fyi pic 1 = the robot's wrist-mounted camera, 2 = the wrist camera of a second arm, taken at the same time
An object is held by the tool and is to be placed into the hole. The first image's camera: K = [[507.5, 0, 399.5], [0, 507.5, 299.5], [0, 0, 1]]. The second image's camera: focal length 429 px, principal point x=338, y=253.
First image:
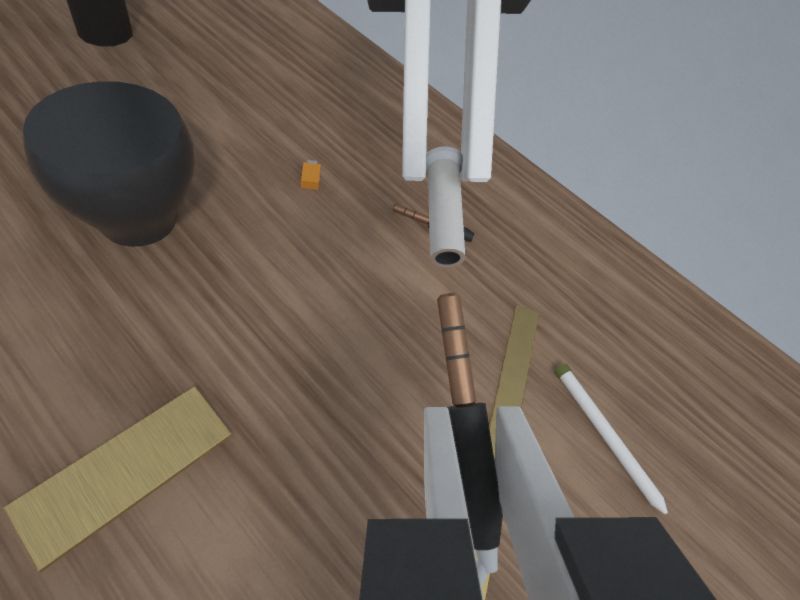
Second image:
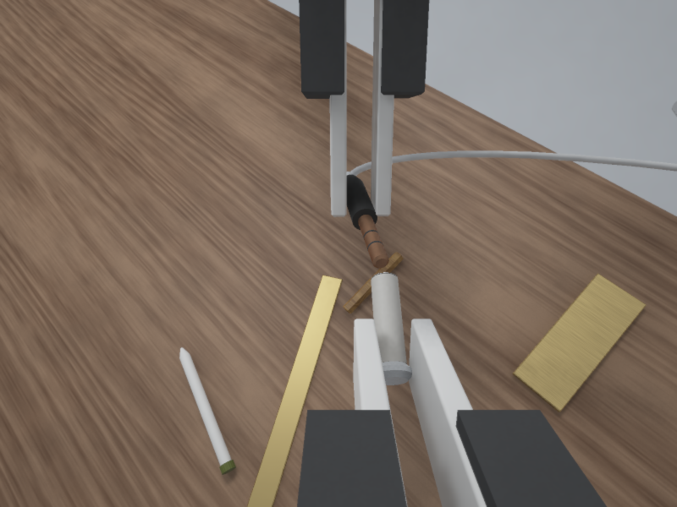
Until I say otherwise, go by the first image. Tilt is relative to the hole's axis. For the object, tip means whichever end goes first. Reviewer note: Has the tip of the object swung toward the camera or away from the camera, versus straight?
The tip has swung 21.1° toward the camera.
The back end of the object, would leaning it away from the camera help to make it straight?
No
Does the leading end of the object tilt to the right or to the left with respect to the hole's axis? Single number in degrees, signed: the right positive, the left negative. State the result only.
-5.8
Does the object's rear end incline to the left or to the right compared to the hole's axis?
Right
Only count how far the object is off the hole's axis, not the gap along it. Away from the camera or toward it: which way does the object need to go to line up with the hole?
toward
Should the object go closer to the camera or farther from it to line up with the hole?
Closer
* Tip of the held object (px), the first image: x=448, y=294
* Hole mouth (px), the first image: x=447, y=258
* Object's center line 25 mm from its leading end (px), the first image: x=462, y=387
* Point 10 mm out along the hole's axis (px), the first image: x=449, y=290
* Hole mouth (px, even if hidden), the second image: x=384, y=279
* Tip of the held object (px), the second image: x=381, y=263
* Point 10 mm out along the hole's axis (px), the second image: x=382, y=255
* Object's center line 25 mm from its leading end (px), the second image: x=367, y=226
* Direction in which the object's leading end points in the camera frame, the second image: [0.16, 0.60, -0.78]
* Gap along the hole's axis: 9 mm
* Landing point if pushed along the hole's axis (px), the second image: x=383, y=284
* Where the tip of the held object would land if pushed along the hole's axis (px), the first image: x=446, y=265
